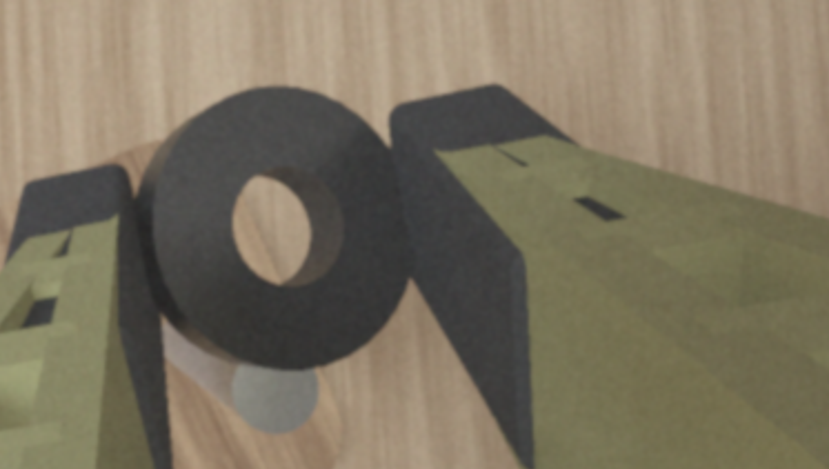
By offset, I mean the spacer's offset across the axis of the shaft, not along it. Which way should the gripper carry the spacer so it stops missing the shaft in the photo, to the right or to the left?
It should carry it to the right.
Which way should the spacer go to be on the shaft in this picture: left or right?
right
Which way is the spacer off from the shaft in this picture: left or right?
left
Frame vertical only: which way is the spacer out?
Toward the top
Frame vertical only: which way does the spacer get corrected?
Toward the bottom
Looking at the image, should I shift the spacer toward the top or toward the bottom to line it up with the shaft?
Shift it toward the bottom of the image.
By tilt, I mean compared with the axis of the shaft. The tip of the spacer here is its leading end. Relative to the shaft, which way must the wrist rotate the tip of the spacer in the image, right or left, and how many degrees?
Right, 11 degrees
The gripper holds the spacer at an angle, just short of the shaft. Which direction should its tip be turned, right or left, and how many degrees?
Right, 11 degrees
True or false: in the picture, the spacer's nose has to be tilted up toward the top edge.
True
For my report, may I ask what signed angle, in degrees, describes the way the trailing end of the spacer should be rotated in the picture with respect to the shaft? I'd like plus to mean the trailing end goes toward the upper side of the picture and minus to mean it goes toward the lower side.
-4°
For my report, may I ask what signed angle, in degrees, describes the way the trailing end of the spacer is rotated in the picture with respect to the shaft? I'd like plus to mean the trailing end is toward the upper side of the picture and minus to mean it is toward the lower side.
+4°
